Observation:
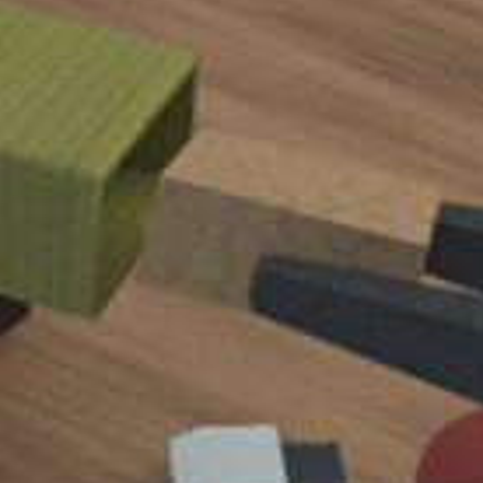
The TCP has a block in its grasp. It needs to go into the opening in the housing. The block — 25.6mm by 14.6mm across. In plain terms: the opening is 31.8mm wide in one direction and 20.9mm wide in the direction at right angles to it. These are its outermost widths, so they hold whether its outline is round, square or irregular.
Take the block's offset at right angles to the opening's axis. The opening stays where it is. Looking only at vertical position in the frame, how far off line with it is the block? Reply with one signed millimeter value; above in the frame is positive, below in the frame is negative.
-1 mm
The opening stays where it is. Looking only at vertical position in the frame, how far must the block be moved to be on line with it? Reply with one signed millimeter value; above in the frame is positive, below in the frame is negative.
+1 mm
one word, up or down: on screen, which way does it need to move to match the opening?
up
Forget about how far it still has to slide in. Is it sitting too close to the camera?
Yes
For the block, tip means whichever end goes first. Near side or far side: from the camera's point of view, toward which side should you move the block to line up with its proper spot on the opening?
Far side
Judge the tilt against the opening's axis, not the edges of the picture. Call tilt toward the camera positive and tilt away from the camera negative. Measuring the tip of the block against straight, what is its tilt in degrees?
+6.6°
